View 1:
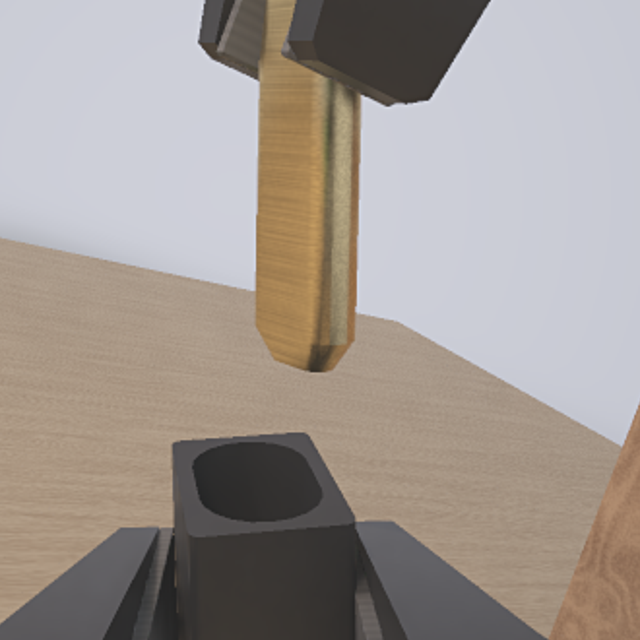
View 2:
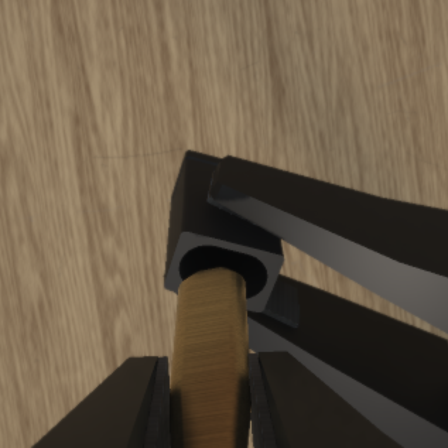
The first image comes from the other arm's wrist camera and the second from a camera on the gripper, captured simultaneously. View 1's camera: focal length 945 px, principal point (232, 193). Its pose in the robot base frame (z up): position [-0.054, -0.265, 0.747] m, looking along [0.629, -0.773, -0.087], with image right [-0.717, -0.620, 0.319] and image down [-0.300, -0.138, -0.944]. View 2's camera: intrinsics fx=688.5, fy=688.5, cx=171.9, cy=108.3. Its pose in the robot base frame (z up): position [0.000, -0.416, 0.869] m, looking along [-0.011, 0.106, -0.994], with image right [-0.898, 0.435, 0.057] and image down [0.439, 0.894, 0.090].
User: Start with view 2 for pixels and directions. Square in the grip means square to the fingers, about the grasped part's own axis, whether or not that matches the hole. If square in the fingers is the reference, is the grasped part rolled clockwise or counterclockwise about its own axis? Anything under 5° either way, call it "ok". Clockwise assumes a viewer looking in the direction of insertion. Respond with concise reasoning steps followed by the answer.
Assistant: Across its leading end, its midline runs from (192, 280) to (231, 273)
Square in the fingers, that would run from (192, 277) to (231, 276)
So it's rolled about 11° counterclockwise
So: Counterclockwise
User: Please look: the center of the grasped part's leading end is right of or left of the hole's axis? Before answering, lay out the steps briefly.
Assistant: Leading end at (211, 277), hole at (223, 273)
Gap along the axis ≈ 11.9 mm
Pushed straight in, it lands at (211, 245)
Its miss has a component of 11.0 px left
Scale that way ≈ 4.16 px/mm
Offset = 11.0 / 4.16 = 2.6 mm
So: Left
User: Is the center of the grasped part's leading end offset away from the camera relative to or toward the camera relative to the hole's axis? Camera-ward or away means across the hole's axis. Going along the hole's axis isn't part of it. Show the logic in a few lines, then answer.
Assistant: View 2: leading end at (211, 277), hole at (223, 273)
View 1: leading end at (303, 363), hole at (255, 478)
Let g be the gap along the axis, d the offset away from view 2's camera, and s the offset to the right in view 2
s ≈ -2.6 mm
In view 2 it looks 0.8 mm out along the axis: 0.61 g + 0.79 d + 0.01 s = 0.8
In view 1 it looks 13.4 mm out along the axis: 0.91 g - 0.19 d - 0.37 s = 13.4
Solving: g = 12.0 mm, d = -8.2 mm
So: Toward
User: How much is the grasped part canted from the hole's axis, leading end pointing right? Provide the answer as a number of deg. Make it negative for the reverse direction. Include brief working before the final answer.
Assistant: Leading end at (211, 277)
30 mm back along its center line: (210, 374)
If it were straight, that would be at (213, 380)
The difference has a component of 2.9 px left
At about 5.49 px/mm, that's 2.9 / 5.49 = 0.5 mm
Its back end leans asin(0.5 / 30) = 1° that way, so its leading end points right
So: 1
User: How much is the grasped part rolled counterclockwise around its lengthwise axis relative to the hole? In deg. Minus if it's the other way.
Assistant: 30
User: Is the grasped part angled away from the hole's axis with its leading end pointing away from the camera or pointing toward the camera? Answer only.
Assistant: Away
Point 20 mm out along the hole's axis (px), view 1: (252, 312)
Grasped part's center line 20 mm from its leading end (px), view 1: (306, 200)
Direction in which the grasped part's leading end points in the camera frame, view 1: [-0.01, 1.00, 0.10]
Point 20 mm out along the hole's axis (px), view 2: (225, 331)
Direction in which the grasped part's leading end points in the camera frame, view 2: [0.06, -0.37, 0.93]
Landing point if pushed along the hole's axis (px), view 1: (304, 456)
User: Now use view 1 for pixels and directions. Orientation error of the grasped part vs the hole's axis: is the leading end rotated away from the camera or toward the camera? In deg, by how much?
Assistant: Toward, 2°
